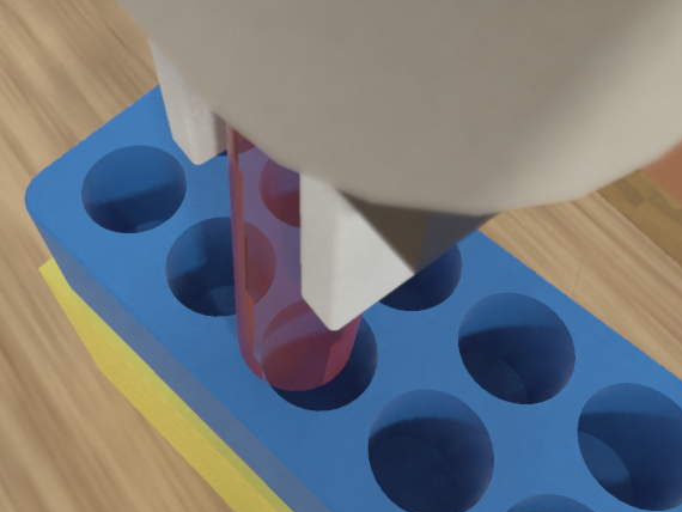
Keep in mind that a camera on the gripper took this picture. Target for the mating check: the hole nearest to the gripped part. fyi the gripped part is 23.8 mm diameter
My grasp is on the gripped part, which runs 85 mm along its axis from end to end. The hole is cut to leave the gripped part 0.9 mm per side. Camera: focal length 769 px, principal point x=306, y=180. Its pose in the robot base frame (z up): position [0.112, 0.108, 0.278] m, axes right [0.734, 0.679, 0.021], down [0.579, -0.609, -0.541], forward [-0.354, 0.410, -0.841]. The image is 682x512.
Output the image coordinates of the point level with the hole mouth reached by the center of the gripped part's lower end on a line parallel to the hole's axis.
x=295, y=351
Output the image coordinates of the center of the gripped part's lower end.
x=295, y=335
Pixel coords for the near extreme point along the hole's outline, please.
x=316, y=411
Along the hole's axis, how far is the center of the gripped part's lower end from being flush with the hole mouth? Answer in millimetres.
9.5 mm
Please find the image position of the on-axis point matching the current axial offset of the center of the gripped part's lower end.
x=320, y=335
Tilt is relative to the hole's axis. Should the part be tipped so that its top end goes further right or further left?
left
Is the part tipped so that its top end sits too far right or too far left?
right
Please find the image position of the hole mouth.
x=319, y=352
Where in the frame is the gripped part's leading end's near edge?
x=291, y=386
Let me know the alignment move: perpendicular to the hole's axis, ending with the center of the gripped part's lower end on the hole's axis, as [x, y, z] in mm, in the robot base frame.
[3.9, 3.5, 0.0]
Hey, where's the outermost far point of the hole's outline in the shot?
x=322, y=297
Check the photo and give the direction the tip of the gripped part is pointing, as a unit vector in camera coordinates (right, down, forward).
[-0.06, 0.53, 0.84]
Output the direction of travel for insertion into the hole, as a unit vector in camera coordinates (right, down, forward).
[-0.02, 0.54, 0.84]
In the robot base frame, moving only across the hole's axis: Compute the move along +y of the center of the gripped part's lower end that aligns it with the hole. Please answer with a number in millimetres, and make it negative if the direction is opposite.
3.5
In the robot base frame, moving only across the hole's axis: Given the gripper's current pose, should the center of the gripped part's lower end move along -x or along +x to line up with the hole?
+x
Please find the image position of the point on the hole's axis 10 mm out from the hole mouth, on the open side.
x=320, y=334
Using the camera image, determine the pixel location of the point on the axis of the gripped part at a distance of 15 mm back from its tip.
x=299, y=306
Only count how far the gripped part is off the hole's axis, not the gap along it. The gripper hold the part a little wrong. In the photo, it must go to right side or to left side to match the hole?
Right side
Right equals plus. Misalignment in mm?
-5.2 mm
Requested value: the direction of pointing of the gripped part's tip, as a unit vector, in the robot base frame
[-0.03, -0.02, -1.00]
